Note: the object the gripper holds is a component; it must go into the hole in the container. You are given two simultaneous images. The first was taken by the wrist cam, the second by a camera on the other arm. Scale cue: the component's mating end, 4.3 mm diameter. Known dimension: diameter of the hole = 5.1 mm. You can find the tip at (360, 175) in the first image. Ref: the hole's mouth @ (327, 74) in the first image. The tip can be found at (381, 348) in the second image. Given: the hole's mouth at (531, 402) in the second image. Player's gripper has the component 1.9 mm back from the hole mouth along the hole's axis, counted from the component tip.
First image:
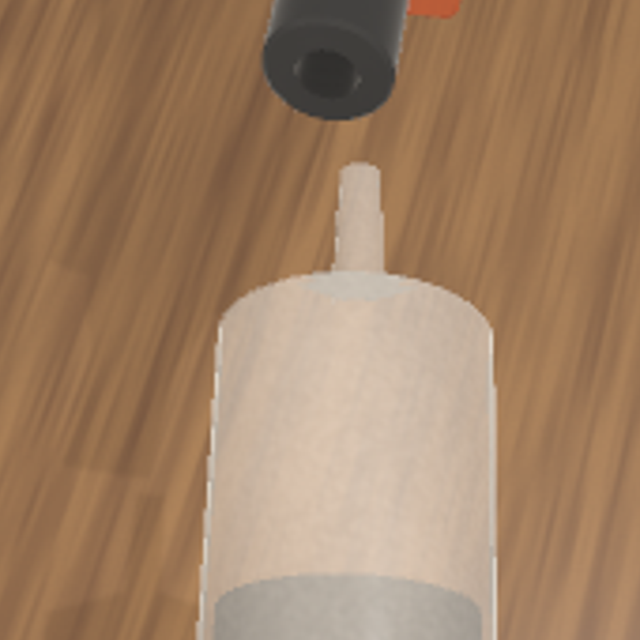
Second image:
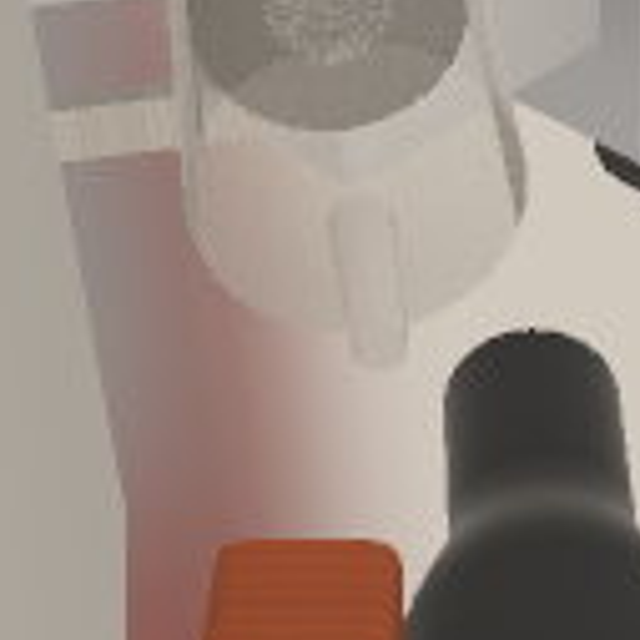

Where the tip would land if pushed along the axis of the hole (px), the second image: (381, 365)
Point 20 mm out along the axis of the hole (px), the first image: (285, 280)
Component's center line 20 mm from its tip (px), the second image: (352, 162)
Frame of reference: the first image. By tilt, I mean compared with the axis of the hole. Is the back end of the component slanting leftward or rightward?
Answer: It slants rightward.
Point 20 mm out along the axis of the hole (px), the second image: (518, 241)
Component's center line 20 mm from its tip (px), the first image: (354, 386)
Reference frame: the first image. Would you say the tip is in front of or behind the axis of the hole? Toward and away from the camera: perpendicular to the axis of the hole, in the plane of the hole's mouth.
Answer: Behind
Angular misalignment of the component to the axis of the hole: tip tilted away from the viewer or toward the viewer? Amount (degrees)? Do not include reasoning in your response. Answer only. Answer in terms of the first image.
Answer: 4° toward
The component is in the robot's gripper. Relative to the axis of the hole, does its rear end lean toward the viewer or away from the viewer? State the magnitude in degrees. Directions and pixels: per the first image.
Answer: 4° away
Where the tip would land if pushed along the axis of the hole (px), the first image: (363, 158)
